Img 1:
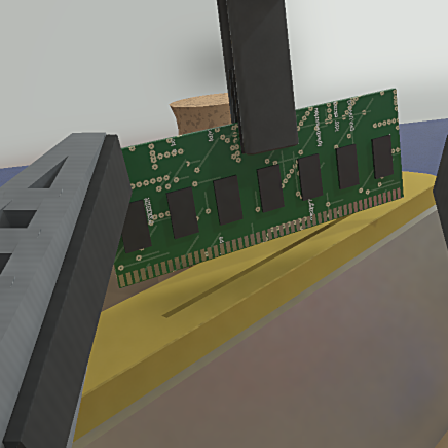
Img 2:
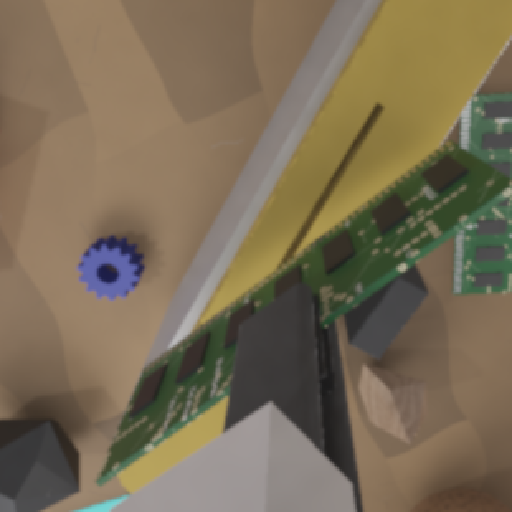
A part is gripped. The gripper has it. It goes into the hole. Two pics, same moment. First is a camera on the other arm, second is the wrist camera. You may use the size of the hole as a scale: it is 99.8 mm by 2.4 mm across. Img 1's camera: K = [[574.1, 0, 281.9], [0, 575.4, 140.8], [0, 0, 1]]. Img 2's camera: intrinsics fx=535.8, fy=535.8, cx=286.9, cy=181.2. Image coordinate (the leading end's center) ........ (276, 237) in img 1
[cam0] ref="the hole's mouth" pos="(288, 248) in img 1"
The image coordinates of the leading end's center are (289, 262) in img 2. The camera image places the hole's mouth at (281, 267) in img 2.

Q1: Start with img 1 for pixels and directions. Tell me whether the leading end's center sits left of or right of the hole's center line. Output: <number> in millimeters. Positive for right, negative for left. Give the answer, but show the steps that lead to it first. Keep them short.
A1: Leading end at (276, 237), hole at (288, 248)
Gap along the axis ≈ 5.6 mm
Pushed straight in, it lands at (278, 253)
Its miss has a component of 10.2 px left
Scale that way ≈ 3.12 px/mm
Offset = 10.2 / 3.12 = 3.3 mm
Final answer: -3.3

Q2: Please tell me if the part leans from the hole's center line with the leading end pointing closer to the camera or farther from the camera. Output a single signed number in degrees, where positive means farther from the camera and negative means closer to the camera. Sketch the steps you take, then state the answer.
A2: If it were straight, the part would be seen about 69° from end-on
It's seen about 66° from end-on
Its back end leans 69 - 66 = 3° closer to the camera, so its leading end points farther from the camera
Final answer: 3

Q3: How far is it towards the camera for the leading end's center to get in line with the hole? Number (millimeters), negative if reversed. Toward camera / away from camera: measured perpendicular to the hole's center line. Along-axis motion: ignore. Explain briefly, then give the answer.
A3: Img 1: leading end at (276, 237), hole at (288, 248)
Img 2: leading end at (289, 262), hole at (281, 267)
Let g be the gap along the axis, d the offset away from img 1's camera, and s the offset to the right in img 1
s ≈ -3.3 mm
In img 1 it looks 3.7 mm out along the axis: 0.92 g + 0.38 d = 3.7
In img 2 it looks -1.5 mm out along the axis: 0.45 g + 0.85 d + 0.26 s = -1.5
Solving: g = 5.5 mm, d = -3.7 mm
Final answer: -3.7

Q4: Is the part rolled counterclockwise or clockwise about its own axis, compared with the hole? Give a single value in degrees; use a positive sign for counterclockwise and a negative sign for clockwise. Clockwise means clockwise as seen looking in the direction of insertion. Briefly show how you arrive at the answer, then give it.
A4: Across its leading end, its midline runs from (128, 285) to (396, 198)
Matched to the hole, that would run from (156, 307) to (359, 188)
So it's rolled about 22° clockwise
Final answer: -22
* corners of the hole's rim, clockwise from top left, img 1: (167, 312), (366, 202), (371, 203), (172, 314)
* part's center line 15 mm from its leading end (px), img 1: (270, 192)
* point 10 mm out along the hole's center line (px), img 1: (285, 218)
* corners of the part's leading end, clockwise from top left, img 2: (151, 361), (440, 146), (444, 151), (155, 365)
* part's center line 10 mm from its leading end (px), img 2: (290, 279)
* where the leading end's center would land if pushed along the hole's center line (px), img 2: (289, 252)

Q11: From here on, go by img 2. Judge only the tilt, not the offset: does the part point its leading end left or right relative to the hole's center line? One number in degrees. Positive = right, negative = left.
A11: 0
